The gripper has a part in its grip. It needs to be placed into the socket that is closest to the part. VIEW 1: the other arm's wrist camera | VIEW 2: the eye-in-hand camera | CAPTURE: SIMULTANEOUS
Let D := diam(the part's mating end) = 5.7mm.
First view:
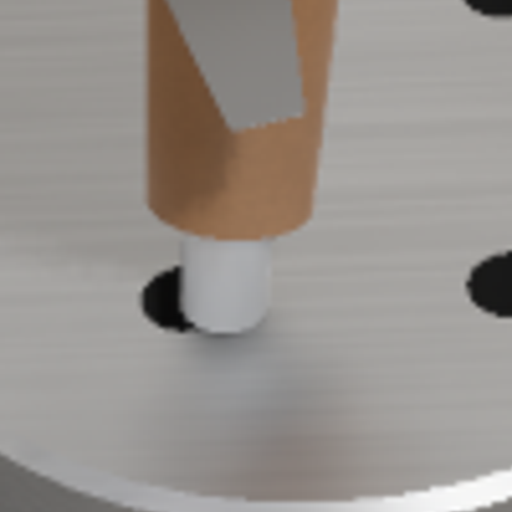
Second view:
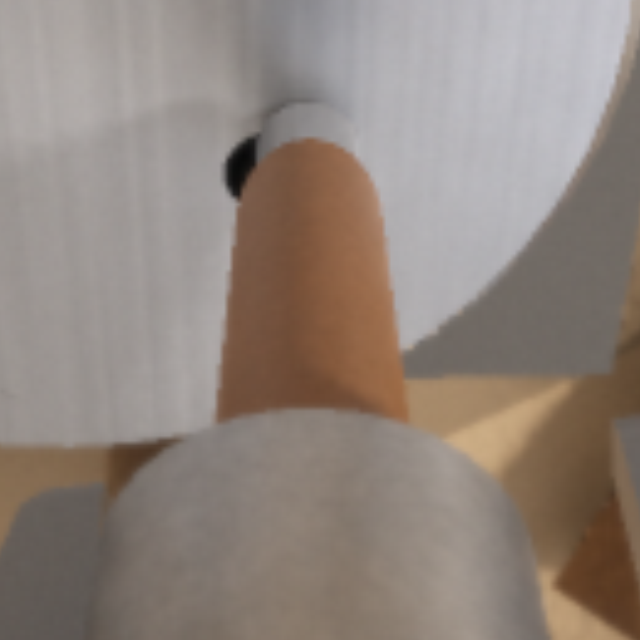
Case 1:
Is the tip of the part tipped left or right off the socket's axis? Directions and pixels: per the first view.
Left
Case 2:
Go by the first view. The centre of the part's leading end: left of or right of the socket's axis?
Right
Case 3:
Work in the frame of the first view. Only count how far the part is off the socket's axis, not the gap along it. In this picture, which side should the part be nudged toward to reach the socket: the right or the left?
It should be nudged toward the left.
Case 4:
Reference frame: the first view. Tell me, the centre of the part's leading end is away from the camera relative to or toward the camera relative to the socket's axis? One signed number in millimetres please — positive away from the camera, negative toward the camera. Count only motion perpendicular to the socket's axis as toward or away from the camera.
-1.9
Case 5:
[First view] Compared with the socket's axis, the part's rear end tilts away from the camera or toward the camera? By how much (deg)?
2° away
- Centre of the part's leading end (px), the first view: (223, 305)
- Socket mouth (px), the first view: (188, 297)
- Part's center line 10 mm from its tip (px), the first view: (231, 188)
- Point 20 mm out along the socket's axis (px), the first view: (154, 66)
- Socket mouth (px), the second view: (278, 173)
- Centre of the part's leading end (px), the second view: (307, 145)
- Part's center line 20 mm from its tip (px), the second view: (310, 365)
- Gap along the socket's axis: 0.7 mm
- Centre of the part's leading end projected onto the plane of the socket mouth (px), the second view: (307, 138)
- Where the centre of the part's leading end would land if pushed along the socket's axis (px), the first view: (224, 313)
